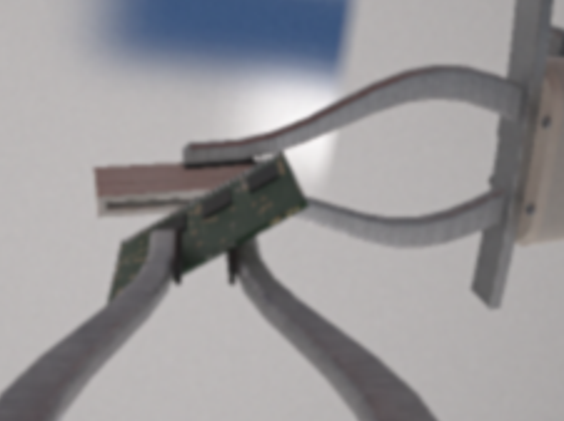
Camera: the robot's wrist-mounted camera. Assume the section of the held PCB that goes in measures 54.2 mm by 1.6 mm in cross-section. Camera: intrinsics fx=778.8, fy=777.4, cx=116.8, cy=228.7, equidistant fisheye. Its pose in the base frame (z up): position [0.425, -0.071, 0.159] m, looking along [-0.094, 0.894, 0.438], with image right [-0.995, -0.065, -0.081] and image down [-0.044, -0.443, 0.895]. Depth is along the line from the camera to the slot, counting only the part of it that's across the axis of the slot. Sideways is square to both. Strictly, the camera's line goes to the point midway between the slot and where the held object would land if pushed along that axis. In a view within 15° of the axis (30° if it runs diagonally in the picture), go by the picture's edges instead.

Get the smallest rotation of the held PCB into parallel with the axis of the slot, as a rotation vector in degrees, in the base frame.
[-6, 0, -9]
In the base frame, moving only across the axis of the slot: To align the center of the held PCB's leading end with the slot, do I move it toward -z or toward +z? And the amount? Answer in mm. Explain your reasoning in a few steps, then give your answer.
Move to the right ≈ -1.6 mm, along [-0.90, 0.00, -0.44]
Move further from the camera ≈ 5.0 mm, along [-0.44, 0.00, 0.90]
z: -1.6 × -0.44 + 5.0 × 0.9 = 5.2 mm
So: +z, 5.2 mm
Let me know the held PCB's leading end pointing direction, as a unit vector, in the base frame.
[-0.16, 0.98, 0.09]
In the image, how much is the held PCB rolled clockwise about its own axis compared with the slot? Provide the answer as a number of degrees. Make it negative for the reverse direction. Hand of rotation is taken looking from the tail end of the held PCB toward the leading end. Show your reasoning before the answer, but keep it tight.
Across its leading end, its midline runs from (124,242) to (281,153)
Matched to the slot, that would run from (110,198) to (292,198)
So it's rolled about 31° anticlockwise
So: -31
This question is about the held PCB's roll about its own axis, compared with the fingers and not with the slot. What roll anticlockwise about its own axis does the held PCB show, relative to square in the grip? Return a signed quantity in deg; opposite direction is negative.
+31
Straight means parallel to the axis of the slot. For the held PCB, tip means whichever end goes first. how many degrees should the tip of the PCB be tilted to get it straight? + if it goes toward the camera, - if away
+9°
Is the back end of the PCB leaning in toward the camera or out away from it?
toward
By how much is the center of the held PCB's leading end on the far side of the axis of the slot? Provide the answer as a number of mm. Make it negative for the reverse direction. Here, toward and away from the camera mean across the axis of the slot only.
-5.0
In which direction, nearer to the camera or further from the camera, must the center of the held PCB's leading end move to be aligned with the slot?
further
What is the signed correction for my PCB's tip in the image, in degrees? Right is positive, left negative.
-6°
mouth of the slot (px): (197,201)
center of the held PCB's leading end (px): (201,198)
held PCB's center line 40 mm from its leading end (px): (204,249)
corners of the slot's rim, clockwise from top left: (105,202), (285,193), (285,200), (106,210)
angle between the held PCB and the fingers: 0°
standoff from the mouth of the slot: 9.3 mm
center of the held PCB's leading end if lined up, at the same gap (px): (202,214)
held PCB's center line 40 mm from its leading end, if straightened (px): (228,266)
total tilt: 11°
